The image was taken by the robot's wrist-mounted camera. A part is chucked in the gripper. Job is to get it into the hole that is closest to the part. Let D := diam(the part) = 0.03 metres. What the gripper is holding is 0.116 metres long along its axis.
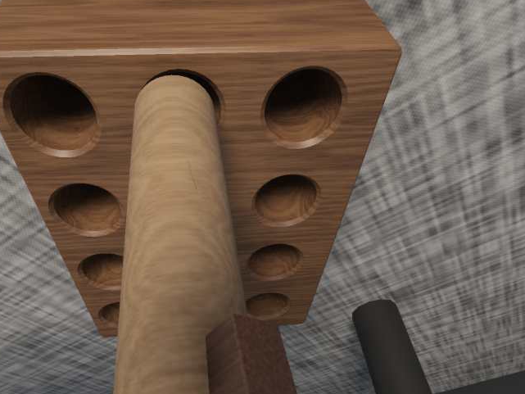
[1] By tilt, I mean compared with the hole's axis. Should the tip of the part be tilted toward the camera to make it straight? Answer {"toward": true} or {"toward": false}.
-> {"toward": true}
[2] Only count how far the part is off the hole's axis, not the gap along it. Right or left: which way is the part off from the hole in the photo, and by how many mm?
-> Left, 2.6 mm
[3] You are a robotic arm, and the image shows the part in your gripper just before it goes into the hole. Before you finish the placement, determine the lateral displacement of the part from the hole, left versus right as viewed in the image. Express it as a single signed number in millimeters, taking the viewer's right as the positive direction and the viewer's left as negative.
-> -2.6 mm
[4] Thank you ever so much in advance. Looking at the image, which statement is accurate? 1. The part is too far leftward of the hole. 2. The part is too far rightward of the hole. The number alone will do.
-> 1
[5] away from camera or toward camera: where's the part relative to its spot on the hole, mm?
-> toward camera, 3.3 mm
